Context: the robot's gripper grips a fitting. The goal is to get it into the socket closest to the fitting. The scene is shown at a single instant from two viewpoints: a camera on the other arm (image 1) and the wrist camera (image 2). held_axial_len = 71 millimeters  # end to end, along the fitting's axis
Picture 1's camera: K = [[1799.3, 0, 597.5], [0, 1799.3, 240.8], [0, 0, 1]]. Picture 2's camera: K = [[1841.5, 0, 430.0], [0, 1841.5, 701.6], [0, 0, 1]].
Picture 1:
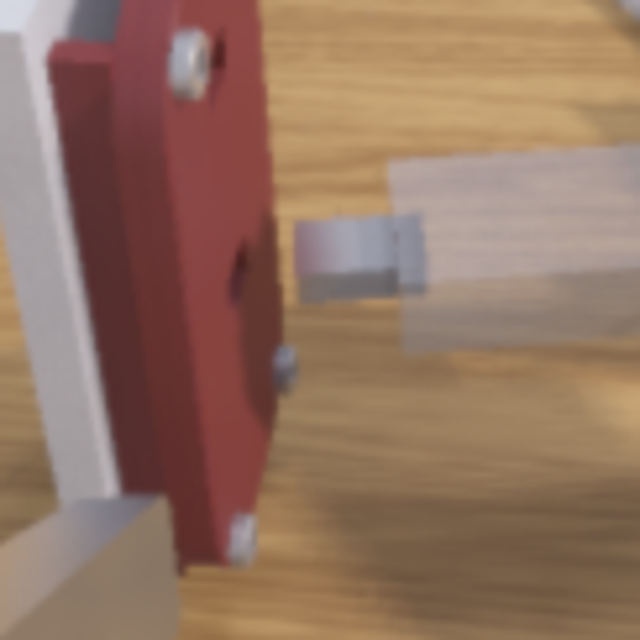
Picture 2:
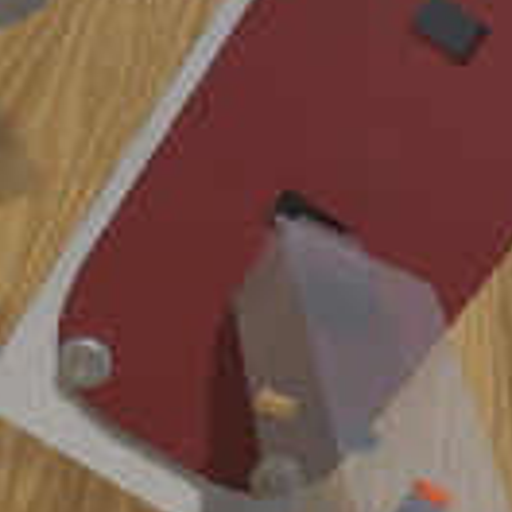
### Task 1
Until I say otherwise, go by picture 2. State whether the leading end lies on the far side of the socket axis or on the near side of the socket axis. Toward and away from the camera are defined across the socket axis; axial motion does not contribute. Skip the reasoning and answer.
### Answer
Near side

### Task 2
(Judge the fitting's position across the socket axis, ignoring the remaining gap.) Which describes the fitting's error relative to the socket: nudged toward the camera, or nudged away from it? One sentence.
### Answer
It's nudged toward the camera.

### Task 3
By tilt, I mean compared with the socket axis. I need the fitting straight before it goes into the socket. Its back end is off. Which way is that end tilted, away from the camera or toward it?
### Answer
Away from the camera.

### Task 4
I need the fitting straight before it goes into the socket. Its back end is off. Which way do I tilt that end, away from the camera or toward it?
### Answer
Toward the camera.

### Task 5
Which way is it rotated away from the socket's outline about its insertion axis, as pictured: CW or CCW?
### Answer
CCW

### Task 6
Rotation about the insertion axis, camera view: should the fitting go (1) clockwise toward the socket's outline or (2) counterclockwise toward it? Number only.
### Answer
1
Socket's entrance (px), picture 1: [237, 277]
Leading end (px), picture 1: [295, 262]
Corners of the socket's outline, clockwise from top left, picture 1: [244, 231], [247, 269], [231, 324], [227, 286]
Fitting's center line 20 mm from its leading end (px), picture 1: [495, 248]
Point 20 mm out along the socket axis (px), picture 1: [438, 291]
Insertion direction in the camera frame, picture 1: [-1.00, -0.07, 0.00]
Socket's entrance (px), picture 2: [305, 229]
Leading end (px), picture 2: [320, 244]
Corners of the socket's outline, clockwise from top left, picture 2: [286, 188], [351, 232], [324, 269], [260, 226]
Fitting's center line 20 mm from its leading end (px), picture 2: [347, 346]
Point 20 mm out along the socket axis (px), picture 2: [295, 308]
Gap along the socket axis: 5.6 mm
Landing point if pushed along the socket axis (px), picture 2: [322, 223]
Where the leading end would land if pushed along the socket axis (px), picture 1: [238, 258]

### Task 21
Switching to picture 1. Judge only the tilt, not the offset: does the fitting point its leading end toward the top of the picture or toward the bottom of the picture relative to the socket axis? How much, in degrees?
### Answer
8° down

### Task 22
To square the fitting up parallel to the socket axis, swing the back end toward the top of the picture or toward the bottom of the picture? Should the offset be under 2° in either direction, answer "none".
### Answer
Down

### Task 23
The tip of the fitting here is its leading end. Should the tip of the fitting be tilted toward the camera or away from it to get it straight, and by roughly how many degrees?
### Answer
Away from the camera, 8°

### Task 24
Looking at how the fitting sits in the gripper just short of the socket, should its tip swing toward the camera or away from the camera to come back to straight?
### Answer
Its tip should swing 8° away from the camera.
